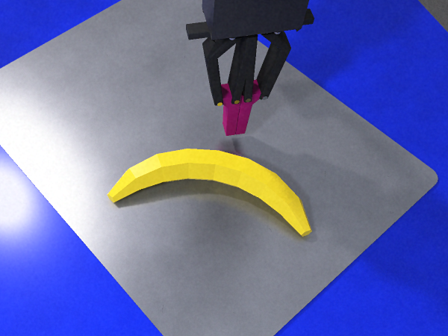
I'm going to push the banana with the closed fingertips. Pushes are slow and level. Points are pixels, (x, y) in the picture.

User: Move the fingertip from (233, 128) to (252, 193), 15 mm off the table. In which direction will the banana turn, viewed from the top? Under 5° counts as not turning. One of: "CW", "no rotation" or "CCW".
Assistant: CW
